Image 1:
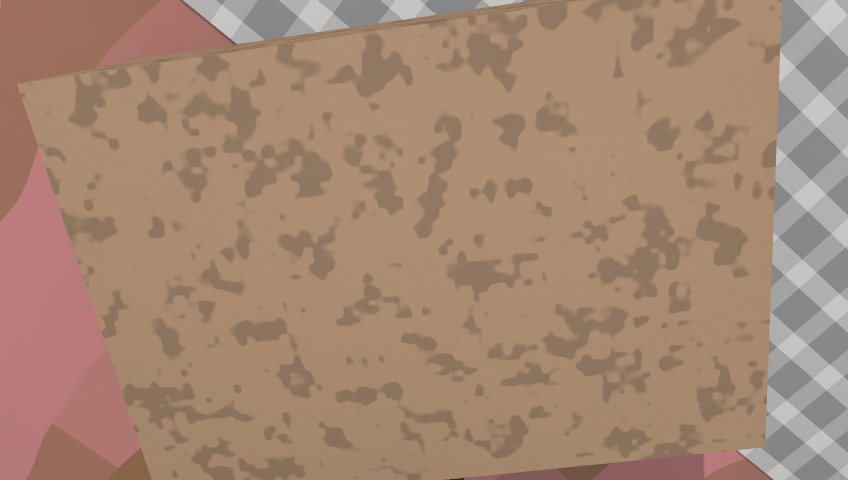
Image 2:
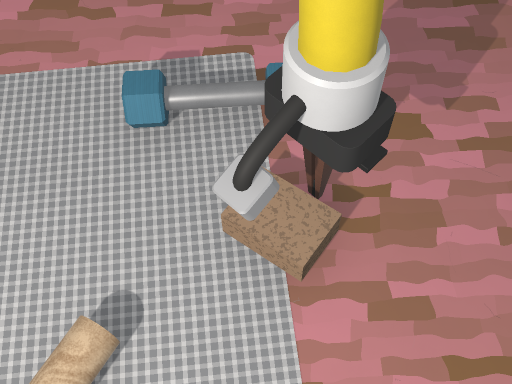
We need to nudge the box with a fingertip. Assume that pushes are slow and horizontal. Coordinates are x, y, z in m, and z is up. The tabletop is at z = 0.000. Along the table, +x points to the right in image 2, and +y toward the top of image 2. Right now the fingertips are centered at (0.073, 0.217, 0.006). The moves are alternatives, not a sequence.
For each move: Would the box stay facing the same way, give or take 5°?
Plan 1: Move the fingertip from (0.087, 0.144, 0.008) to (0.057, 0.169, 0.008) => Yes
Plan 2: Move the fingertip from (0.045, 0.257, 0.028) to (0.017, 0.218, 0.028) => No
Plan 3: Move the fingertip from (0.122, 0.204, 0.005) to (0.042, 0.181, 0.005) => No
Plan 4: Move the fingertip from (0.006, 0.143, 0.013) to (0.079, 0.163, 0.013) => No
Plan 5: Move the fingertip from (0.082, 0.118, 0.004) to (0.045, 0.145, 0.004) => No
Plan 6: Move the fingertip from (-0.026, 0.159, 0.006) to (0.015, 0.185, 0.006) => No
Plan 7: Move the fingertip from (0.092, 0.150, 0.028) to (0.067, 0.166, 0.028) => Yes
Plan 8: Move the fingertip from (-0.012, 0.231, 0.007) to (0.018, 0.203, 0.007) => Yes
